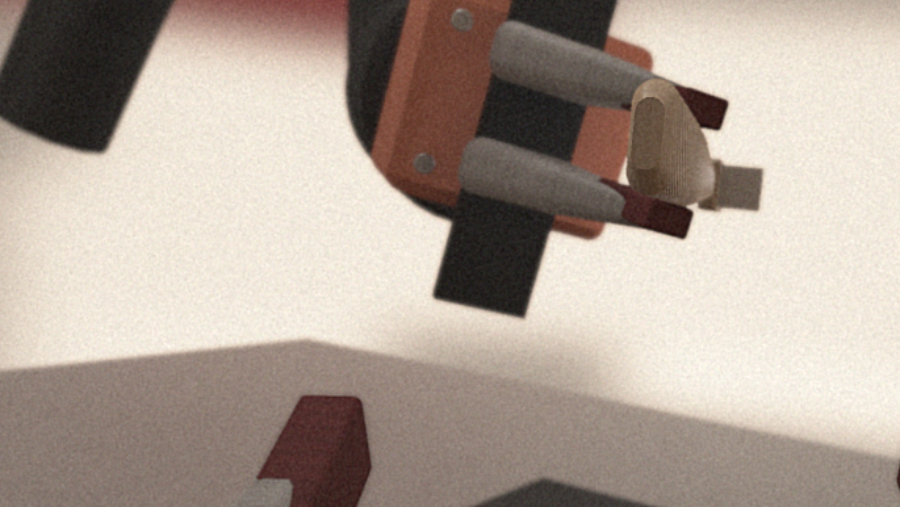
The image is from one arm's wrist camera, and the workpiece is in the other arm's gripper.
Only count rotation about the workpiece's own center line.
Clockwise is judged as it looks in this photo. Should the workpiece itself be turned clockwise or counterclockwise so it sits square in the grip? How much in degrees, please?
12° clockwise
